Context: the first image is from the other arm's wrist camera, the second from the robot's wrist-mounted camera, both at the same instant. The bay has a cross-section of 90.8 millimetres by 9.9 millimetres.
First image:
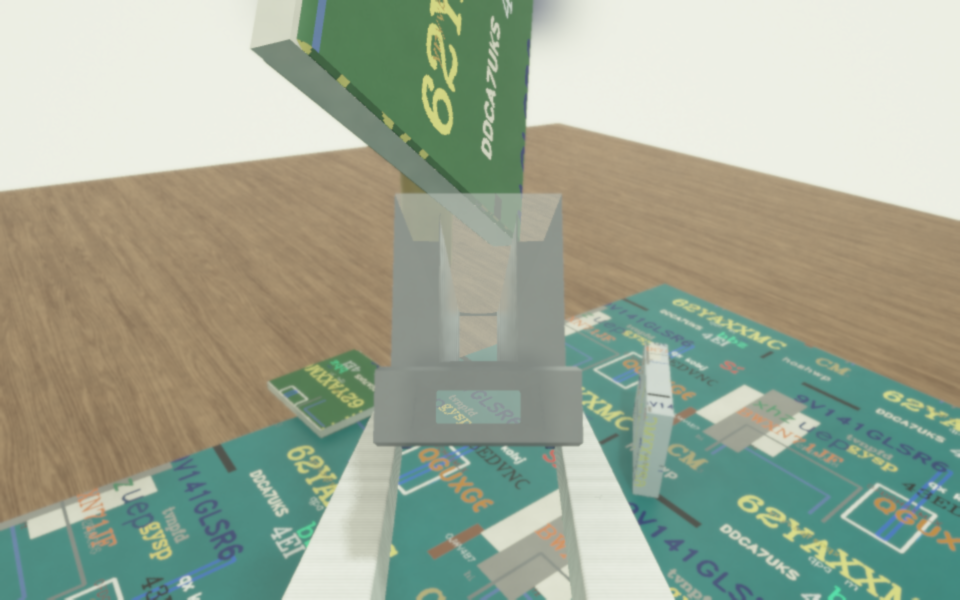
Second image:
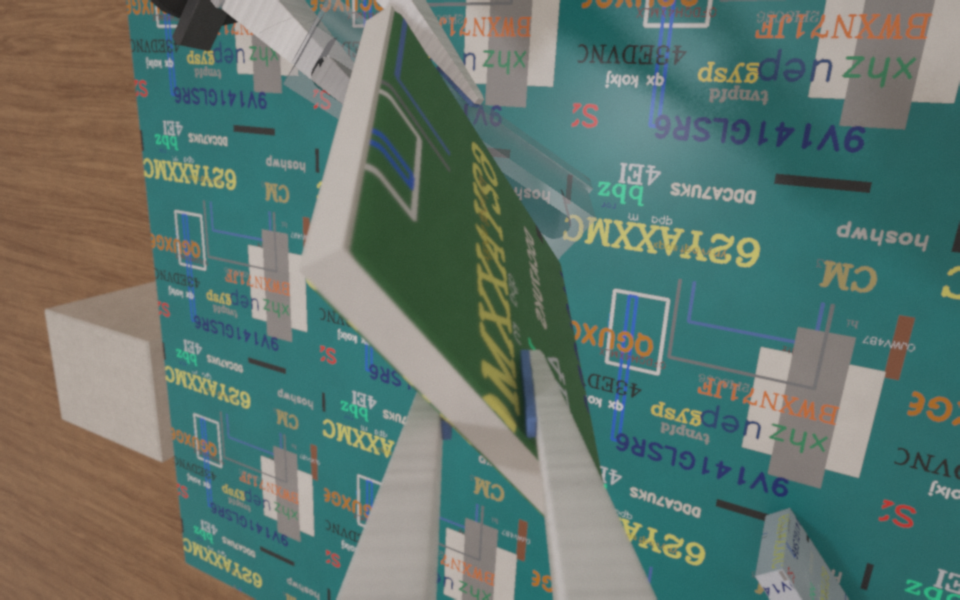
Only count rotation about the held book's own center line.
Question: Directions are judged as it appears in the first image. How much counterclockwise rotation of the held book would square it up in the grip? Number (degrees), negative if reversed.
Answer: 28
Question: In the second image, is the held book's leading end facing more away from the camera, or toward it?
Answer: Away
